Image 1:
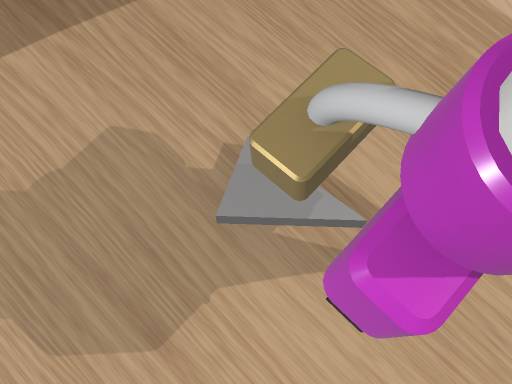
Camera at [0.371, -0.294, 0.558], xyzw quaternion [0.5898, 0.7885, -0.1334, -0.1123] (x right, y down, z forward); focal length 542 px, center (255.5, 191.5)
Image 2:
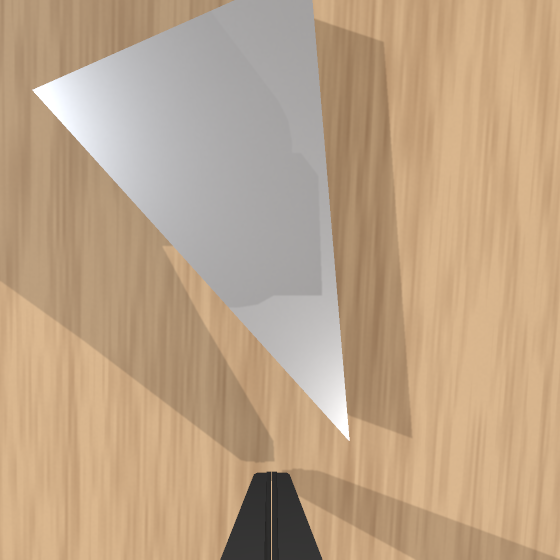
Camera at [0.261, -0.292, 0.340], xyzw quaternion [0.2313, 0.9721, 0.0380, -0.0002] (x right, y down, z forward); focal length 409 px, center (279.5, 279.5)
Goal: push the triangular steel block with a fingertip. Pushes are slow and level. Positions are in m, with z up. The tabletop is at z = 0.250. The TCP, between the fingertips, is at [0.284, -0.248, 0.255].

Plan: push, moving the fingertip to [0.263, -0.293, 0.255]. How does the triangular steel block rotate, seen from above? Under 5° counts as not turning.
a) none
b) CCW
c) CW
b

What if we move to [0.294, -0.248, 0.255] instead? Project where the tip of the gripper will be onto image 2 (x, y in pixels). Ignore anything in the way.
[230, 499]

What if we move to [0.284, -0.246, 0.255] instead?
[274, 484]

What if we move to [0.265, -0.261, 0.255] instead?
[322, 387]

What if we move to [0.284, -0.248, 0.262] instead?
[271, 499]
